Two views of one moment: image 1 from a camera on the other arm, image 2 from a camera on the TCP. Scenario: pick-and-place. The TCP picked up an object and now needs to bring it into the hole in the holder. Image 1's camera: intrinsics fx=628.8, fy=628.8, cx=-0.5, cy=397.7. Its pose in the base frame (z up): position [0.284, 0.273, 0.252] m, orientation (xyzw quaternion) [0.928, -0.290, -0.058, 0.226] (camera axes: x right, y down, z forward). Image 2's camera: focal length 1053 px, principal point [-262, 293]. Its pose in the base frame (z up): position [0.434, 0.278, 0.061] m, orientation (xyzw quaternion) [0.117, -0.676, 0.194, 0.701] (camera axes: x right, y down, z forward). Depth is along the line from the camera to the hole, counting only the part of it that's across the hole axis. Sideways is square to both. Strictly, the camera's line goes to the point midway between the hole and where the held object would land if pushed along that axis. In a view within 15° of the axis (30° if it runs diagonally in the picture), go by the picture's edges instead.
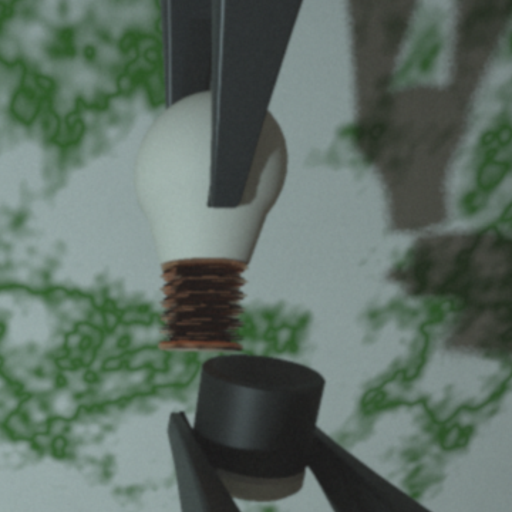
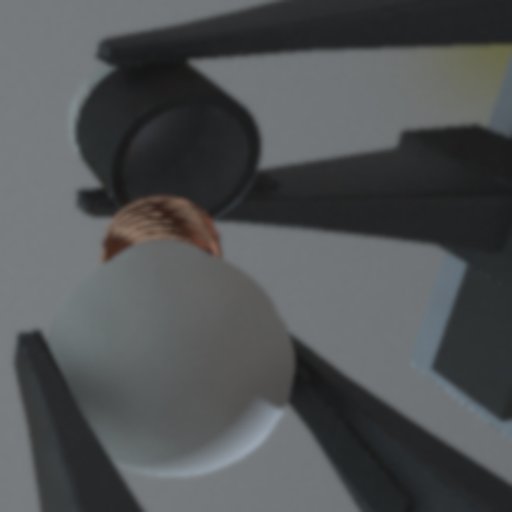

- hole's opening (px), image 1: [262, 370]
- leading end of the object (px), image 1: [199, 350]
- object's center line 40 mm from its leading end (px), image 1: [209, 147]
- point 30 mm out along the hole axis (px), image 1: [290, 212]
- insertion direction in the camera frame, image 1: [-0.02, 0.93, 0.35]
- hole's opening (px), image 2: [185, 163]
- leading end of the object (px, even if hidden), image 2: [159, 243]
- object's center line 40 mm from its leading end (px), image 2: [165, 380]
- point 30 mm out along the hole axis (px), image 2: [272, 252]
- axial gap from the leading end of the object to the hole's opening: 0.0030 m
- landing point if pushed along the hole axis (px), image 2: [153, 235]
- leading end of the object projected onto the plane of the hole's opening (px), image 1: [197, 364]
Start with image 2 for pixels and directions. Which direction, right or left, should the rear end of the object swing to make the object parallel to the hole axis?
right
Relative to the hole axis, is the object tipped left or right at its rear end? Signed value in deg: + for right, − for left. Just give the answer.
-13
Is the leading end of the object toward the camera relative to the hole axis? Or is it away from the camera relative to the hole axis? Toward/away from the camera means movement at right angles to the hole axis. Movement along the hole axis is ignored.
away
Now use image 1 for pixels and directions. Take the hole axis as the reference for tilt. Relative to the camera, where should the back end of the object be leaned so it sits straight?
Toward the camera
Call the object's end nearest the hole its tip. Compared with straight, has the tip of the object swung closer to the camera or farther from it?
closer
